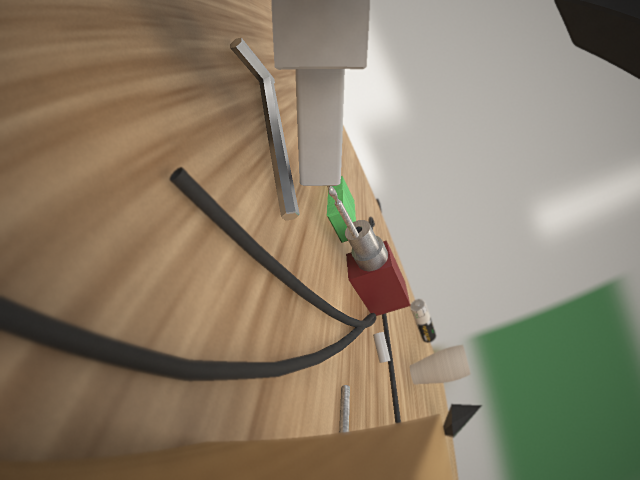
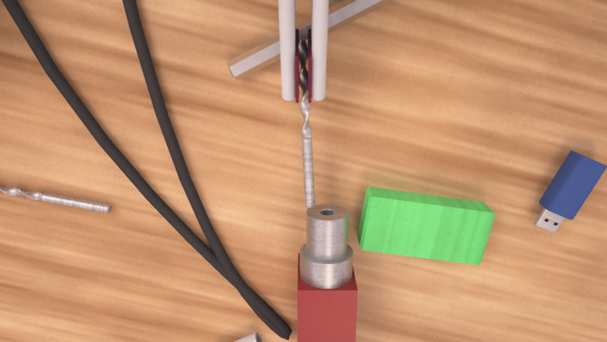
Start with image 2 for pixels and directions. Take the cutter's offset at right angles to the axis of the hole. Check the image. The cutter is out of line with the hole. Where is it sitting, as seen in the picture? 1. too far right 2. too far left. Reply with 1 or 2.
2

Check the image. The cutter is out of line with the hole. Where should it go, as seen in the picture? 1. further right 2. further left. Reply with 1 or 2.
1

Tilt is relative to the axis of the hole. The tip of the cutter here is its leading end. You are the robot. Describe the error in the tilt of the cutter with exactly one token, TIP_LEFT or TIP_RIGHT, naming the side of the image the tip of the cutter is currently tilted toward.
TIP_RIGHT

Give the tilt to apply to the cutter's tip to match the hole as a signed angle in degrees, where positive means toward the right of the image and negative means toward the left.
-3°

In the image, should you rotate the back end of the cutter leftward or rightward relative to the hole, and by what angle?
Rightward, 3°
